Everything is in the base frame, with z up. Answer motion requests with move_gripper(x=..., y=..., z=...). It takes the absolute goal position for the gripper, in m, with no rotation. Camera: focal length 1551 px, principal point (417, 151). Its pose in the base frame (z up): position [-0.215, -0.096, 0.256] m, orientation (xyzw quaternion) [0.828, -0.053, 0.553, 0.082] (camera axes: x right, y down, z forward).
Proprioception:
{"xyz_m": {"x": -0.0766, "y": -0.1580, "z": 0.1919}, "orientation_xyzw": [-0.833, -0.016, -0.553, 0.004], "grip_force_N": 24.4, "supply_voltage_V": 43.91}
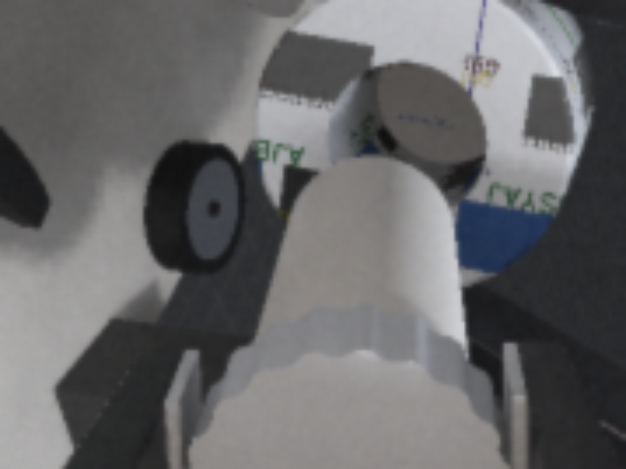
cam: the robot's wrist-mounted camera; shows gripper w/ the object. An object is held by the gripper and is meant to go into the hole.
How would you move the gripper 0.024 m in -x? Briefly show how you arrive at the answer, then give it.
Now at {"x": -0.0766, "y": -0.1580, "z": 0.1919}
Move by {"x": -0.0240, "y": 0.0000, "z": 0.0000}
x: -0.0766 - 0.0240 = -0.1006
y: -0.1580 + 0.0000 = -0.1580
z: 0.1919 + 0.0000 = 0.1919
=> move_gripper(x=-0.1006, y=-0.1580, z=0.1919)

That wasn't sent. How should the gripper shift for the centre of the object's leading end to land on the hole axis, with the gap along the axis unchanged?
move_gripper(x=-0.0769, y=-0.1498, z=0.1921)

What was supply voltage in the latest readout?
43.91 V
